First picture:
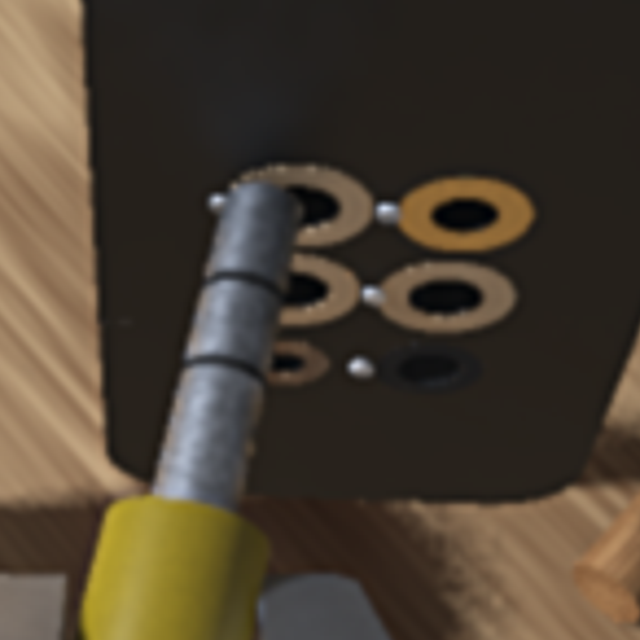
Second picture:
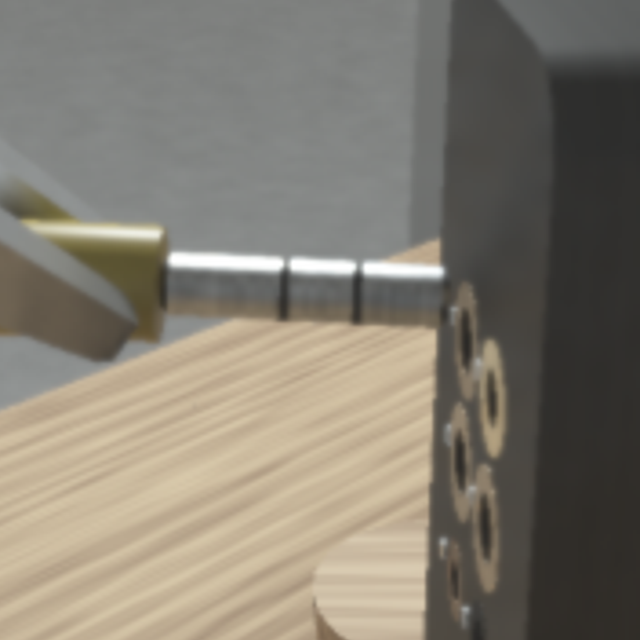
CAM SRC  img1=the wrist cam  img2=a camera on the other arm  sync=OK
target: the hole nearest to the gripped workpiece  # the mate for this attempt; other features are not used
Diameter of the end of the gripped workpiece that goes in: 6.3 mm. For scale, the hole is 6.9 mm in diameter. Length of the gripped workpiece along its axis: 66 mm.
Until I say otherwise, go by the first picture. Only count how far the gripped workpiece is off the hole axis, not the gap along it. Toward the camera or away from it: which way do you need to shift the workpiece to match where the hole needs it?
Away
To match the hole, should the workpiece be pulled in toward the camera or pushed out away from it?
Pushed out
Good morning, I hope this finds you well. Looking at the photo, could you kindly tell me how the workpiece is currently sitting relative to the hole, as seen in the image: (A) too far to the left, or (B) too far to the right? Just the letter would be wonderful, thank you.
A
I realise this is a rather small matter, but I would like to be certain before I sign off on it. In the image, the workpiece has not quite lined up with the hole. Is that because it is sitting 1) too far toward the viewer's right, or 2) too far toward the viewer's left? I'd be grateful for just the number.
2
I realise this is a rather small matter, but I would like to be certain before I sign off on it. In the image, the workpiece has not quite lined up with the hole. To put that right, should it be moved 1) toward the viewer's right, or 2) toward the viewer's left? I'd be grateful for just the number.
1
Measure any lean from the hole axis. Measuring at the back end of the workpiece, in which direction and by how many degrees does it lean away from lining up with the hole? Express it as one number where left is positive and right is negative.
+8°
